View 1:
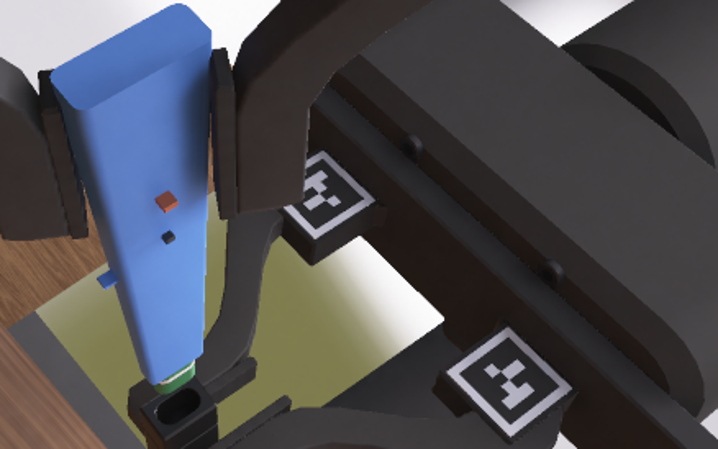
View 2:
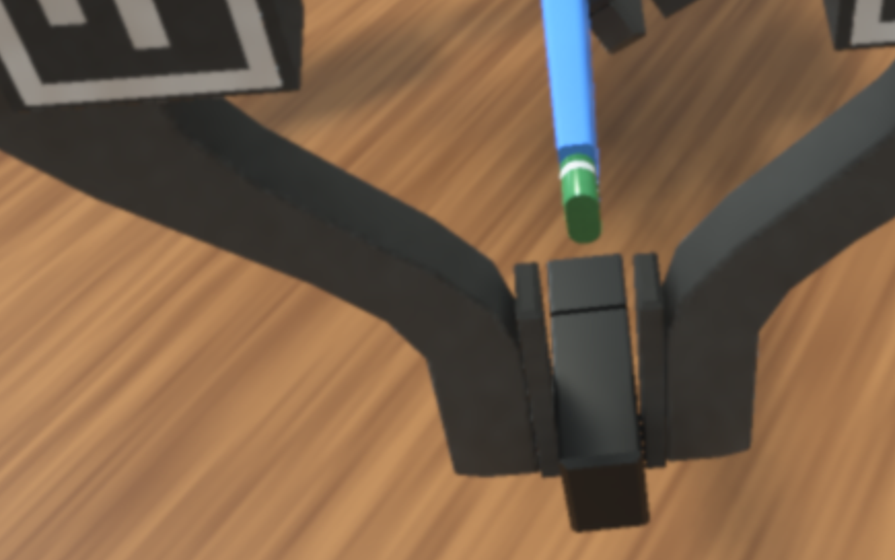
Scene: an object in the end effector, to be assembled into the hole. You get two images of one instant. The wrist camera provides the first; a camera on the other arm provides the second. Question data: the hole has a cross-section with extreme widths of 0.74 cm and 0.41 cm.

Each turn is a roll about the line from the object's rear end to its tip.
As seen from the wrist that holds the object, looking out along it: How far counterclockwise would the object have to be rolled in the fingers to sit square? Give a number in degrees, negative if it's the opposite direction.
-28

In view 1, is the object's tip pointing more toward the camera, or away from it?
Away

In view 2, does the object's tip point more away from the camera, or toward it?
Toward
